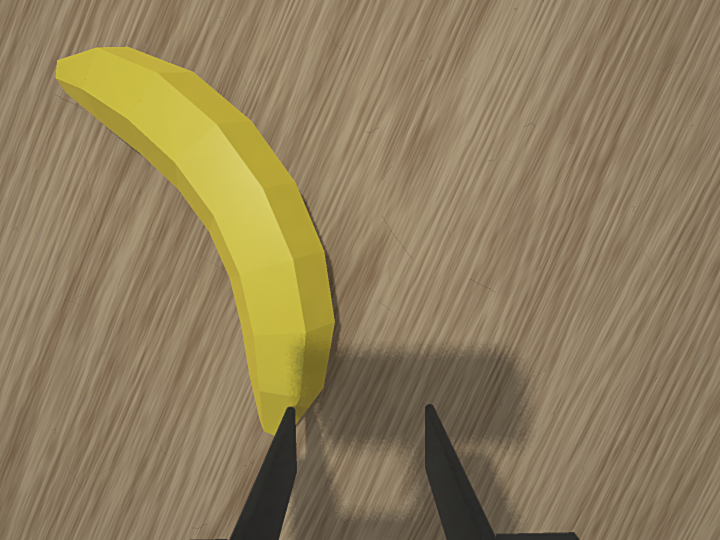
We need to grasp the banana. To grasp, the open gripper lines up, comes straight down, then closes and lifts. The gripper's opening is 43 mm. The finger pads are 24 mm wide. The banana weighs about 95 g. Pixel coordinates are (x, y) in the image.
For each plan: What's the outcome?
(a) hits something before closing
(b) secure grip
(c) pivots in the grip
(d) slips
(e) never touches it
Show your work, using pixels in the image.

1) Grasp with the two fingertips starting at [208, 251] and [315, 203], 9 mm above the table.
Way in: clear.
The fingers overlap it by 21 mm from their tips.
Width at the pads: 35 mm
Once gripped, the pads press on it about 5° from head-on.
Weight: about 95 g
Center of mass: [231, 219], 9 mm horizontally from the middle of where it's gripped
The pads can hold that.
Answer: b
